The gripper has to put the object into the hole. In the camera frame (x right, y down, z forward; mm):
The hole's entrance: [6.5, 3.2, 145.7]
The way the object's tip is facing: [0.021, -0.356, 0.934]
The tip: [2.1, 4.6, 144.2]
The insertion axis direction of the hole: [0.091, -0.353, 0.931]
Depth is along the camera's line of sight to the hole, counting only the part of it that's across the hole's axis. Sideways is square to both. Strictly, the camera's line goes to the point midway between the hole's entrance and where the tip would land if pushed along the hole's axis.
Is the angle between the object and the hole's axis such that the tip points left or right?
left

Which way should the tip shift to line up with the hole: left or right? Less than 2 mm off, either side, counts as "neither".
right

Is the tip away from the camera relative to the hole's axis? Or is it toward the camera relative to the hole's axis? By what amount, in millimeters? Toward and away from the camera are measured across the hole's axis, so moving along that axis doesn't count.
1.4 mm away
